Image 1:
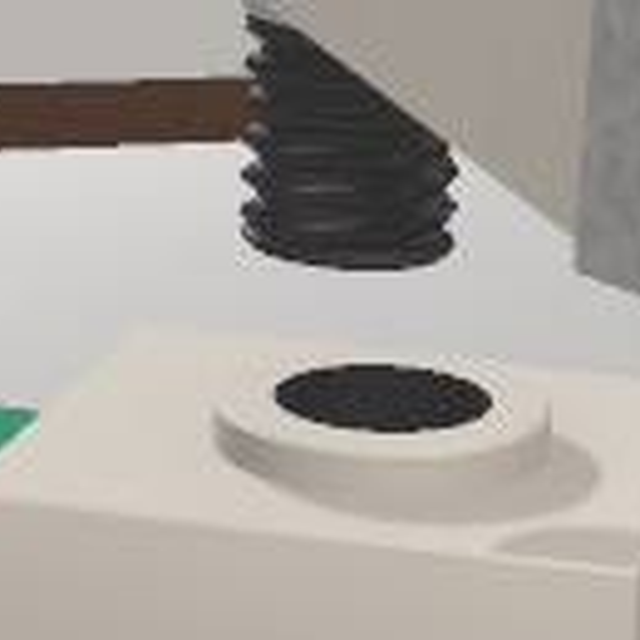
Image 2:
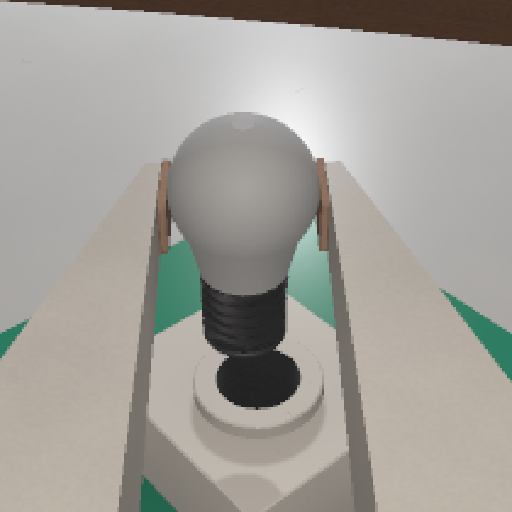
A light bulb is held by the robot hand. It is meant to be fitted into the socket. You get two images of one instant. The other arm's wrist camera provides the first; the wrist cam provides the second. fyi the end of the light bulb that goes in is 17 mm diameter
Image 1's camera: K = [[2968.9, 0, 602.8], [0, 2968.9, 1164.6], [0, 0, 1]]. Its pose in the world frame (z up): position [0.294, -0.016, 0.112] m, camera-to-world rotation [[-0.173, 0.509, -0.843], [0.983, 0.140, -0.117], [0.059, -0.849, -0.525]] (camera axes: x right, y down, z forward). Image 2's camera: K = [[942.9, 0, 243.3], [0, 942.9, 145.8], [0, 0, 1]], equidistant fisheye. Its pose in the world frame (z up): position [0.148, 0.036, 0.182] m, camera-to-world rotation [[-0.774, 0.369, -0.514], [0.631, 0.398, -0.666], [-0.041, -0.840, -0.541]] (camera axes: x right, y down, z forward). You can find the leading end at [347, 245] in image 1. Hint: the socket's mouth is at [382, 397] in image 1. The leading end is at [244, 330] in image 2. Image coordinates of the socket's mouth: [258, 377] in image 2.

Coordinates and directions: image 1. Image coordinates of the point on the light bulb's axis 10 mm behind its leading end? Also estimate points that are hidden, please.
[352, 111]
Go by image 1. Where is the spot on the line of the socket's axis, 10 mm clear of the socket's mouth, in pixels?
[385, 271]
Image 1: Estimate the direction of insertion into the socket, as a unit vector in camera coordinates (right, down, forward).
[-0.06, 0.85, 0.53]
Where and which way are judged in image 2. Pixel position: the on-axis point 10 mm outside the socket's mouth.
[256, 343]
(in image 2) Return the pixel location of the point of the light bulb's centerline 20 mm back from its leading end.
[243, 253]
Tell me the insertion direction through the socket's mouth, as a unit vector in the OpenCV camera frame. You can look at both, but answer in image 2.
[0.04, 0.84, 0.54]
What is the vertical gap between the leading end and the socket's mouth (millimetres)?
11.9
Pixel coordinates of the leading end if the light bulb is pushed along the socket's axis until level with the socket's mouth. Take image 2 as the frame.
[246, 371]
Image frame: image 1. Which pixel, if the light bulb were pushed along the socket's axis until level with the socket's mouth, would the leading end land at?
[345, 395]
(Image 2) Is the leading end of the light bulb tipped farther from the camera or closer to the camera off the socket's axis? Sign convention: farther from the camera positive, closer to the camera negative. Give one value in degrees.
0
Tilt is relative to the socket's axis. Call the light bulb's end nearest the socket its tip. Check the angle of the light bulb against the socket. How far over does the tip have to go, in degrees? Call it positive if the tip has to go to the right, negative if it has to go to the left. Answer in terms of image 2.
+2°
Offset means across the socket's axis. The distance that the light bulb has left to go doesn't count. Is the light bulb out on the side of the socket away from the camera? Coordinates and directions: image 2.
Yes
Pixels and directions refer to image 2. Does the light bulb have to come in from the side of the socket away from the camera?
Yes
